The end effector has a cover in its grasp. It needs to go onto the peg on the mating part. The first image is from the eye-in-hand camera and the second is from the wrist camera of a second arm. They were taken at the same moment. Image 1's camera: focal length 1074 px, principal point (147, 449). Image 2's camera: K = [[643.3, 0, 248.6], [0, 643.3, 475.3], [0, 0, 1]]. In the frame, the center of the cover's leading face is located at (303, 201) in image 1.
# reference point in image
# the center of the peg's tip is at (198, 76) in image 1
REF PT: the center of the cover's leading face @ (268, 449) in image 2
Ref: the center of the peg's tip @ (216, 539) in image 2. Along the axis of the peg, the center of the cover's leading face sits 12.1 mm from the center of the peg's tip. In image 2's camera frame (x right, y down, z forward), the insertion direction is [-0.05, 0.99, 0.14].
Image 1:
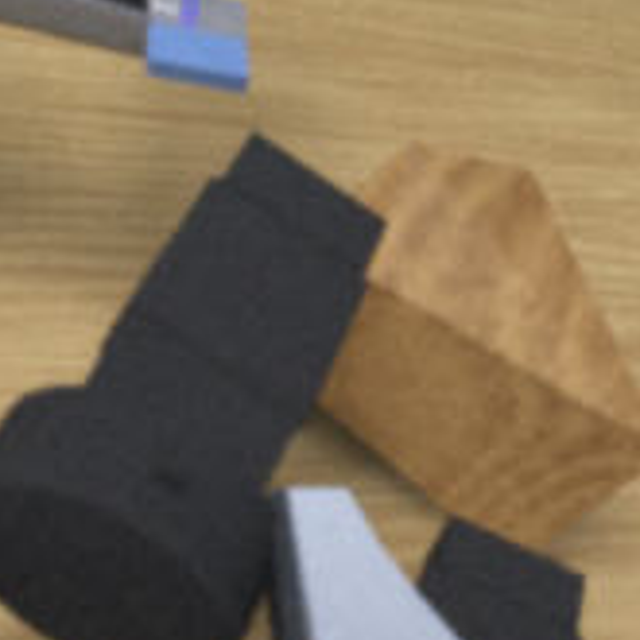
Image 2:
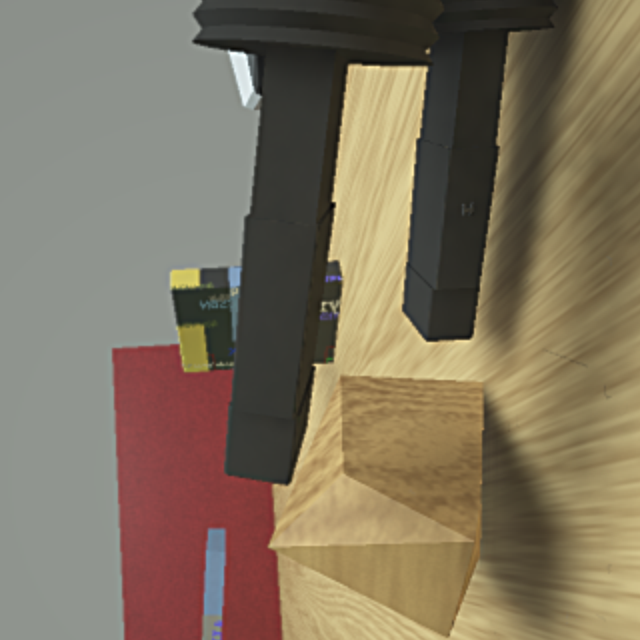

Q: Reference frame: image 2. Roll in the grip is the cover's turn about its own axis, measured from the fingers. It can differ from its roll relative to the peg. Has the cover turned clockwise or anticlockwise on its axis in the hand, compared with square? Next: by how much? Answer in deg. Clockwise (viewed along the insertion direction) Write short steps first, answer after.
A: Across its leading end, its midline runs from (237, 444) to (299, 454)
Square in the fingers, that would run from (237, 450) to (298, 448)
So it's rolled about 24° clockwise
Answer: 24° clockwise

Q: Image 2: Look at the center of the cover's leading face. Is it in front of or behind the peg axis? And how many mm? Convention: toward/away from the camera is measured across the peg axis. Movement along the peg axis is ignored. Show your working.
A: Image 2: leading end at (268, 449), peg at (216, 539)
Image 1: leading end at (303, 201), peg at (198, 76)
Let g be the gap along the axis, d the offset away from image 2's camera, and s the offset to the right in image 2
s ≈ 7.5 mm
In image 2 it looks 15.7 mm out along the axis: 0.97 g + 0.24 d - 0.01 s = 15.7
In image 1 it looks 14.1 mm across the axis (right is positive): 0.96 d - 0.29 s = 14.1
Solving: g = 12.1 mm, d = 17.0 mm
Answer: 17.0 mm behind

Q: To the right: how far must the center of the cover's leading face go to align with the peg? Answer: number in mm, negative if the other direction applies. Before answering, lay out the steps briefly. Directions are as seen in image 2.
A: Leading end at (268, 449), peg at (216, 539)
Gap along the axis ≈ 12.1 mm
Pushed straight on, it lands at (264, 518)
Its miss has a component of 46.6 px to the right
Scale that way ≈ 6.21 px/mm
Offset = 46.6 / 6.21 = 7.5 mm
Answer: -7.5

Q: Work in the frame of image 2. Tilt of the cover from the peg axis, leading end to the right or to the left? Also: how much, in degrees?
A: 2° left

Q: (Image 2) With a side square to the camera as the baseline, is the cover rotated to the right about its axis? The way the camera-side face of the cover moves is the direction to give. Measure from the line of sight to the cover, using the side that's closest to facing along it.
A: no

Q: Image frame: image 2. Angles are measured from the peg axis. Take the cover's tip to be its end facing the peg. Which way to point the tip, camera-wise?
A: Toward the camera.

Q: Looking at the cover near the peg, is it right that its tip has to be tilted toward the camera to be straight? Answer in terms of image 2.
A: Yes

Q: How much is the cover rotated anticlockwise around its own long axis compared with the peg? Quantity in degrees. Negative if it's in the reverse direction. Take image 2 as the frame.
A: -12

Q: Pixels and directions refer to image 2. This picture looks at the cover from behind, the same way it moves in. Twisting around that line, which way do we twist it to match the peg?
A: Counterclockwise.
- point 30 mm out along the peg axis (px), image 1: (201, 222)
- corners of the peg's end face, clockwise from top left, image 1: (149, 58), (250, 77), (245, 94), (145, 75)
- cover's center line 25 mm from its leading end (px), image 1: (240, 312)
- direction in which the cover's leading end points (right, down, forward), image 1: [0.40, -0.69, 0.61]
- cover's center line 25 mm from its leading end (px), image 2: (284, 304)
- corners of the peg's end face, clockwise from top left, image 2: (208, 528), (224, 529), (225, 551), (206, 551)
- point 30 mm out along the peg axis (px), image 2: (226, 332)
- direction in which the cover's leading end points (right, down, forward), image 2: [-0.08, 0.86, 0.51]
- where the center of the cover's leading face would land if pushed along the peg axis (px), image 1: (297, 147)

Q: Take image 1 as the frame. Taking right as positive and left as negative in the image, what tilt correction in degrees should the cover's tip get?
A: -22°
